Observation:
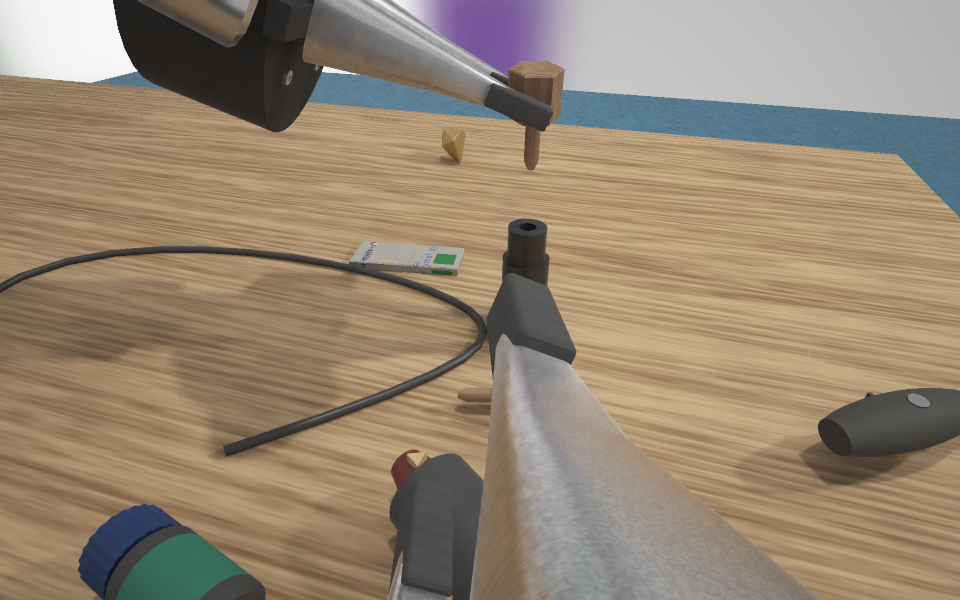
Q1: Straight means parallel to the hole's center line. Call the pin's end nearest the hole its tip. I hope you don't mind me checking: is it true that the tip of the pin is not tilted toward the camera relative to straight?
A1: Yes
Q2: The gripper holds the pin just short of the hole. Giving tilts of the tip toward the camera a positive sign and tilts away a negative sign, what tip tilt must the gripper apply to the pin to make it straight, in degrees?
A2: +7°
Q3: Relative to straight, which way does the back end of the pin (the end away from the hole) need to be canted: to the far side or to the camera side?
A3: Far side
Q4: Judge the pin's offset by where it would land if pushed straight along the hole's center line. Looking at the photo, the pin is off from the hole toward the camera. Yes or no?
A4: Yes
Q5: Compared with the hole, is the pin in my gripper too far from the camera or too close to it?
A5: It's too close to the camera.
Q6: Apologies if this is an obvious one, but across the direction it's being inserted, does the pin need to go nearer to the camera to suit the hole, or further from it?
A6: further
